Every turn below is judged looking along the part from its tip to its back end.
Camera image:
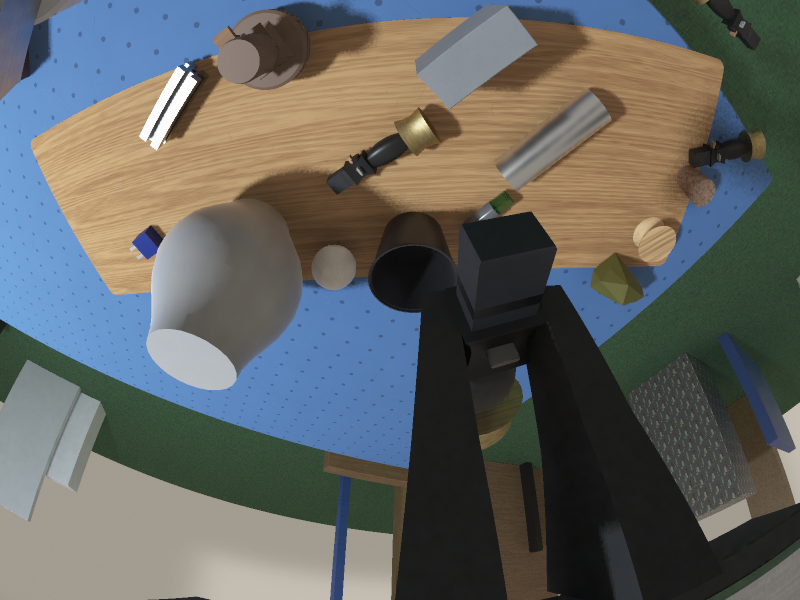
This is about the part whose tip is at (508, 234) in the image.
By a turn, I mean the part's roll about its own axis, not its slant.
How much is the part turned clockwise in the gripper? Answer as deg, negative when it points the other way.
-10.6
